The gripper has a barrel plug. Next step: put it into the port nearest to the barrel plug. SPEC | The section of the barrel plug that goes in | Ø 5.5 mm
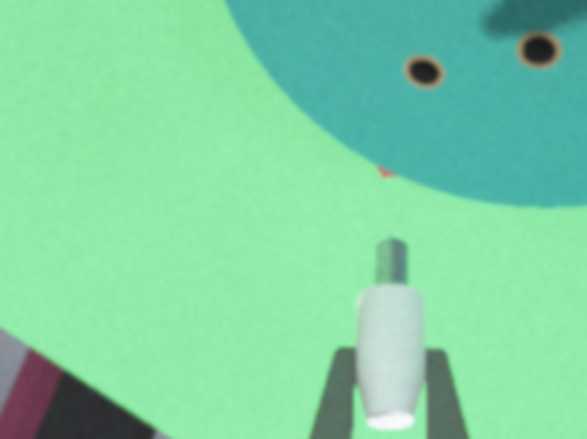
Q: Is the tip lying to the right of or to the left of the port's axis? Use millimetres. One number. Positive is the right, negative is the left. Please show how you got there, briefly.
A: Tip at (392, 244), port at (424, 72)
Gap along the axis ≈ 37.5 mm
Pushed straight in, it lands at (439, 71)
Its miss has a component of 14.5 px to the right
Scale that way ≈ 5.54 px/mm
Offset = 14.5 / 5.54 = 2.6 mm
Final answer: 2.6

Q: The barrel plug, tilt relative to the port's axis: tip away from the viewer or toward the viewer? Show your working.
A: If it were straight, the barrel plug would be seen about 57° from end-on
It's seen about 54° from end-on
Its rear end leans 57 - 54 = 3° toward the viewer, so its tip points away from the viewer
Final answer: Away
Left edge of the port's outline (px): (408, 67)
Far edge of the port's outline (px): (421, 83)
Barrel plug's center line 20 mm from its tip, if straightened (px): (362, 352)
